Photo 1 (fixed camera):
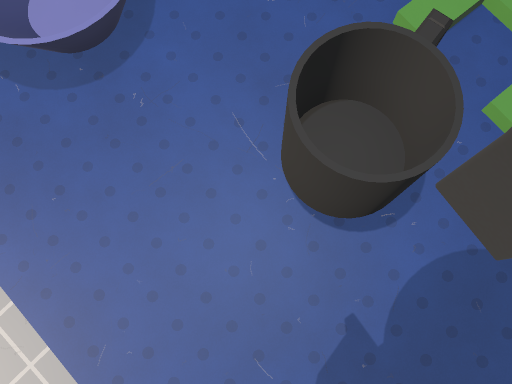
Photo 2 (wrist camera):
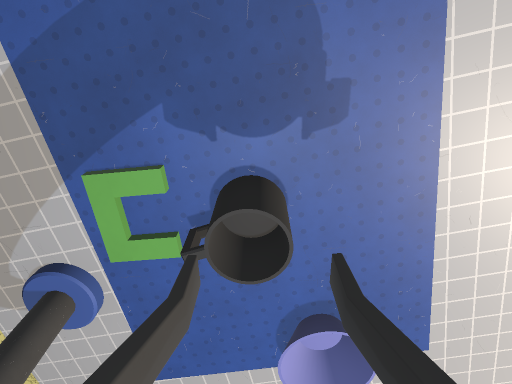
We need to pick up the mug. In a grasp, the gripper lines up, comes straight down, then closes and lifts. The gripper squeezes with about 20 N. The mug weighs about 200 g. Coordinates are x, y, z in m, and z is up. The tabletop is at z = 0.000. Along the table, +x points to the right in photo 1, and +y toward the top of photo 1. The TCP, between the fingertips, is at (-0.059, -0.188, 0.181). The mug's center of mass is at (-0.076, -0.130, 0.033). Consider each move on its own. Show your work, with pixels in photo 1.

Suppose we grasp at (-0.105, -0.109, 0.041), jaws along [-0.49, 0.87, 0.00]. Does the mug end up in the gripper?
Open fingertips: (276, 38) and (341, 136)
Their height above the table: 0.041 m
Way in: clear.
The fingers overlap it by 0.039 m from their tips.
Width at the pads: 0.007 m
Once gripped, the pads press on it about 5° from head-on.
Weight: about 200 g
Center of mass: (361, 127), 0.037 m horizontally from the middle of where it's gripped
The pads can hold that.
Answer: Yes.

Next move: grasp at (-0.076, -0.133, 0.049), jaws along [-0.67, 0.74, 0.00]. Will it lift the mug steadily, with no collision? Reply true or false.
Open fingertips: (322, 76) and (416, 166)
Their height above the table: 0.049 m
Way in: a finger hits the mug at (309, 49).
Answer: false
